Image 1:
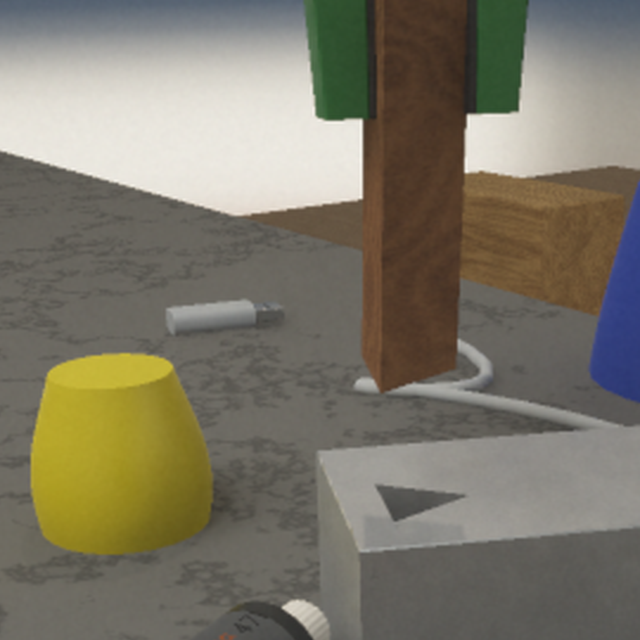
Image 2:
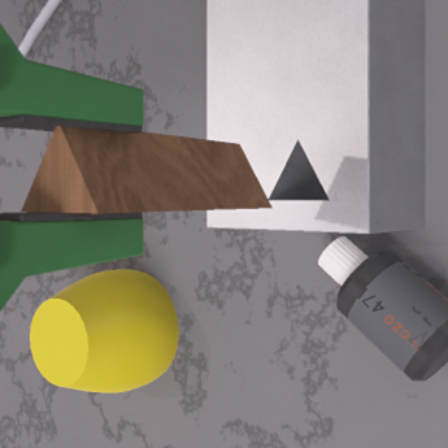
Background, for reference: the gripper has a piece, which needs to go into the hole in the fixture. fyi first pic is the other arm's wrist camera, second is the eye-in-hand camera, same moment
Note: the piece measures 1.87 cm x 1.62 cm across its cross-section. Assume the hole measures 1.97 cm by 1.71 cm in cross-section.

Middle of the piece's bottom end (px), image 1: (399, 372)
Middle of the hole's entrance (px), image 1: (412, 500)
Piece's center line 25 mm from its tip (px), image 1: (402, 238)
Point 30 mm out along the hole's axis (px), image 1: (413, 347)
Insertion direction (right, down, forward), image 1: [0.02, 0.90, 0.45]
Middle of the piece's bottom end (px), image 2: (239, 186)
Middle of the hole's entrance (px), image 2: (297, 179)
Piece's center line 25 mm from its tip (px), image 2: (184, 185)
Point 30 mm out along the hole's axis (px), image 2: (235, 178)
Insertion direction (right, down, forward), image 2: [0.62, 0.00, 0.78]
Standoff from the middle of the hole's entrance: 24.7 mm
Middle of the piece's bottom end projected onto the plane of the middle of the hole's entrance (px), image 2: (290, 187)
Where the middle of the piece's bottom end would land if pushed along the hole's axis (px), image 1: (400, 496)

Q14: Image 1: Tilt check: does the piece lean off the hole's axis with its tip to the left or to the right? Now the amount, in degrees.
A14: 1 deg left

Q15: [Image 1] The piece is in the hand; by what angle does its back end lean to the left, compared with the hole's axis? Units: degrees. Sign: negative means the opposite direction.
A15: -1

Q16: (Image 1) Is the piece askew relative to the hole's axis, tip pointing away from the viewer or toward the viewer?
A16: Away

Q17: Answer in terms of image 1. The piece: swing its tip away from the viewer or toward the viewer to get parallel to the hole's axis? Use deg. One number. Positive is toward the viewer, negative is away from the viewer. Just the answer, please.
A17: 5

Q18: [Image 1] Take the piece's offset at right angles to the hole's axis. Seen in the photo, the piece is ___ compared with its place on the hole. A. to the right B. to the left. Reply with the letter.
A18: B

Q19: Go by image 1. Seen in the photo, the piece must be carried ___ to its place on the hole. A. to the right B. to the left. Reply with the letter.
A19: A

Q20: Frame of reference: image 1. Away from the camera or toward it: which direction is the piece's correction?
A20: Toward the camera.

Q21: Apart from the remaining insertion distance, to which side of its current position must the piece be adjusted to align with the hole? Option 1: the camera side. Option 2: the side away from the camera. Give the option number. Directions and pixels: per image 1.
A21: 1

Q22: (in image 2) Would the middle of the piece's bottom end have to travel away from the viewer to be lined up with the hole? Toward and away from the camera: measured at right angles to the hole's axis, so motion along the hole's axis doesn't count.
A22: No
